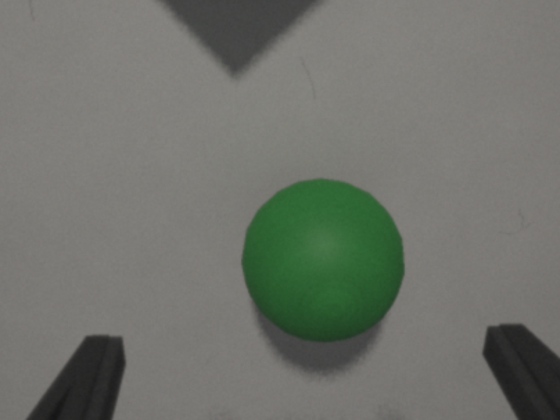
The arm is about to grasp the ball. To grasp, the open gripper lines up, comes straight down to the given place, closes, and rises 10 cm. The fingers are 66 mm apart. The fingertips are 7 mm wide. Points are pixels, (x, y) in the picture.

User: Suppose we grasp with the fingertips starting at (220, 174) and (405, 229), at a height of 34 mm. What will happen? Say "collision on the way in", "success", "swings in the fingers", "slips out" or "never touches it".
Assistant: slips out
